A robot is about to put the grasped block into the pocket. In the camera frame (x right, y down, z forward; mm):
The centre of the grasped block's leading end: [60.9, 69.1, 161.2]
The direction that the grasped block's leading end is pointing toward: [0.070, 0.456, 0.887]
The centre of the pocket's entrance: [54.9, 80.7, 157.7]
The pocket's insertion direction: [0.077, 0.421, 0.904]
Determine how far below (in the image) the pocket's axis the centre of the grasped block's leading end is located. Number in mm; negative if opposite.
-12

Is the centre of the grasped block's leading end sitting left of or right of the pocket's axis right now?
Right

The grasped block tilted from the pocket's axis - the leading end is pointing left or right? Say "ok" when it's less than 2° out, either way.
ok

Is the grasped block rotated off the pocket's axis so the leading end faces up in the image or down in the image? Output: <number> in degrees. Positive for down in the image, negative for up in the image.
2
